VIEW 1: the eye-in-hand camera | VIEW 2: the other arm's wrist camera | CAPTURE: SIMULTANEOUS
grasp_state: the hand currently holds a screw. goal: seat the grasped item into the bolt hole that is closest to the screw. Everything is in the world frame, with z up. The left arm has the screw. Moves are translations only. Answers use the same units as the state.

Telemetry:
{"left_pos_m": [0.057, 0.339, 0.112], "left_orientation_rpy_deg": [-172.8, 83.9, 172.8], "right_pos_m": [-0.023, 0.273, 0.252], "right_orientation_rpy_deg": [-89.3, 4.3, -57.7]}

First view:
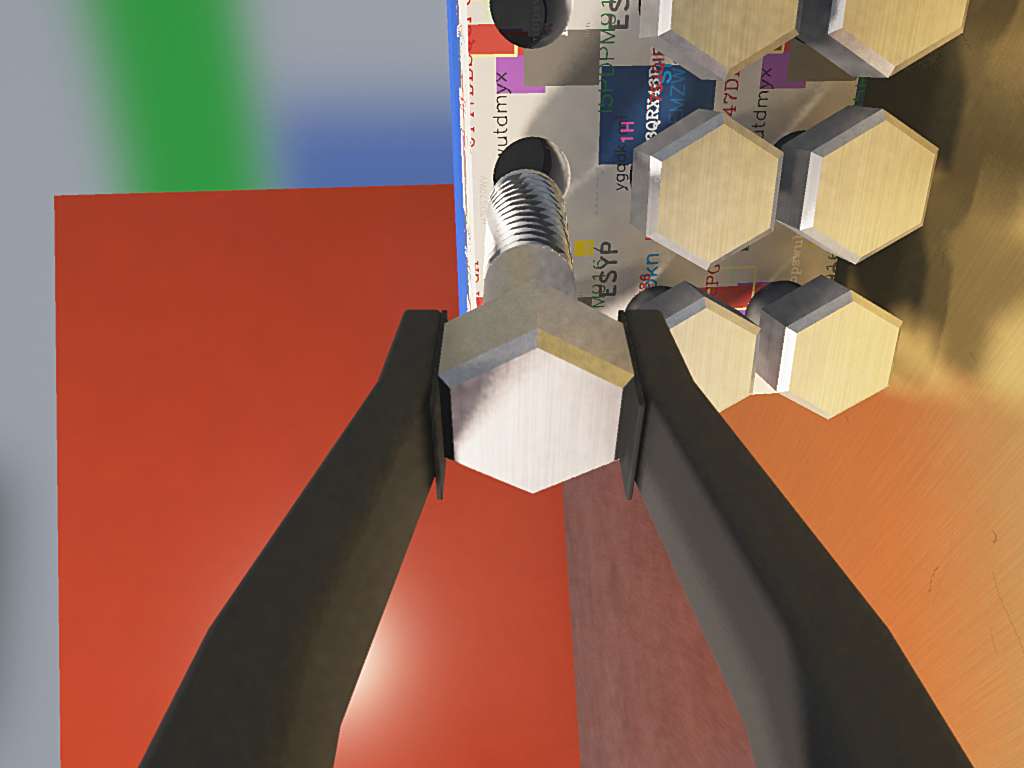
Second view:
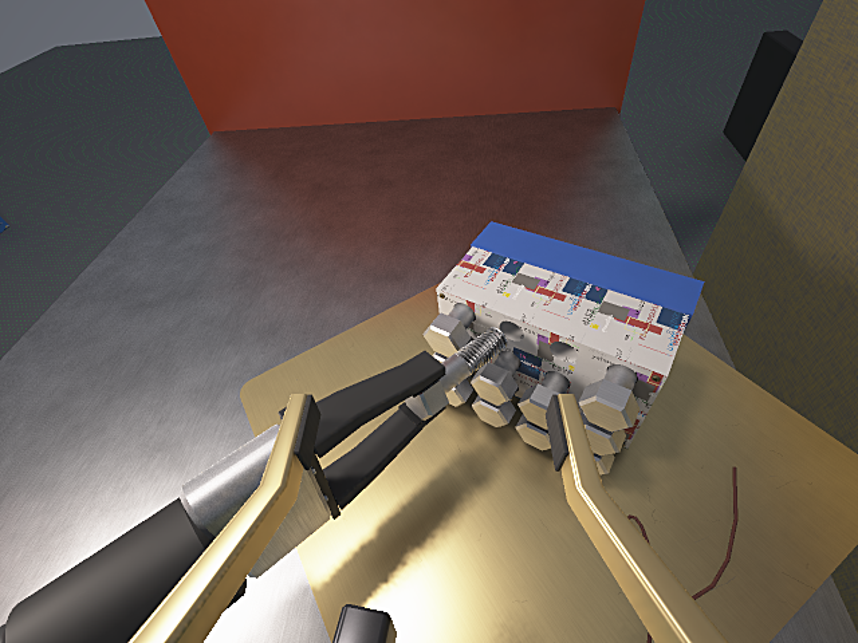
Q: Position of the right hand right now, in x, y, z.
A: [-0.023, 0.273, 0.252]
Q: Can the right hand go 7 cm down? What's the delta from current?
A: [0.000, 0.000, -0.070]
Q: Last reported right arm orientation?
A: [-89.3, 4.3, -57.7]
